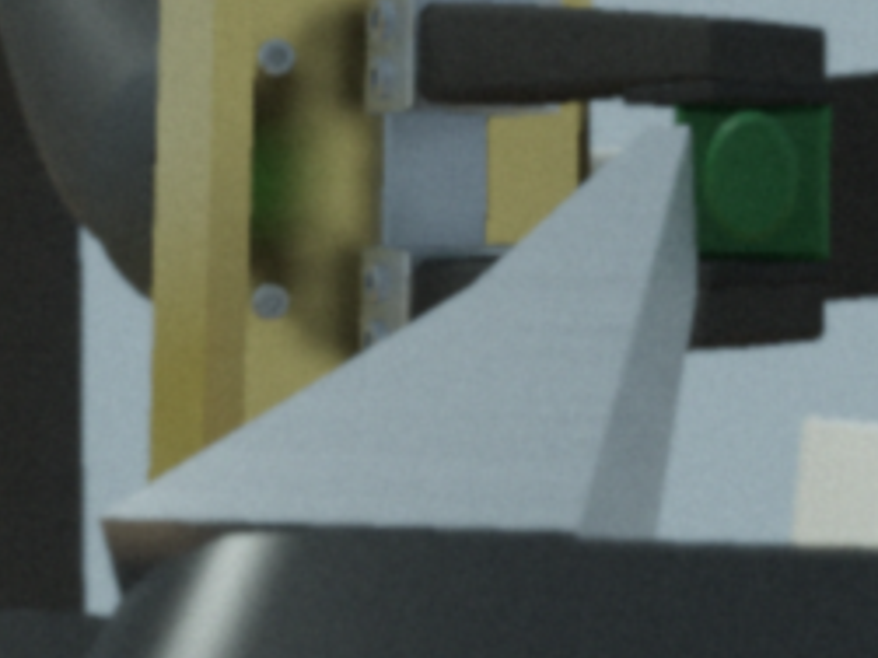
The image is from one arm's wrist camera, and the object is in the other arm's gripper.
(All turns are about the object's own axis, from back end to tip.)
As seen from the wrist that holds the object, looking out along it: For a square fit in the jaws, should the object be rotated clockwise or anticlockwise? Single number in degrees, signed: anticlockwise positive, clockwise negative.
0
